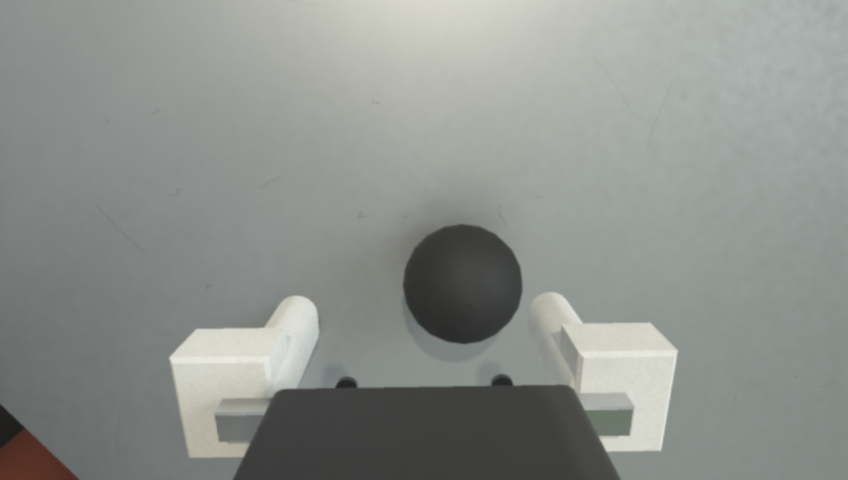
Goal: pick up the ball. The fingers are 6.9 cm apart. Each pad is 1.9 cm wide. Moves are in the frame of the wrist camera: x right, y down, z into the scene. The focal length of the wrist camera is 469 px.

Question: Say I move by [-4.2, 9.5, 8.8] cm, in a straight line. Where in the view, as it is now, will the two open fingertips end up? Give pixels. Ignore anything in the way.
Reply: [275, 474] and [408, 472]

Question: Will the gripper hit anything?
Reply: No
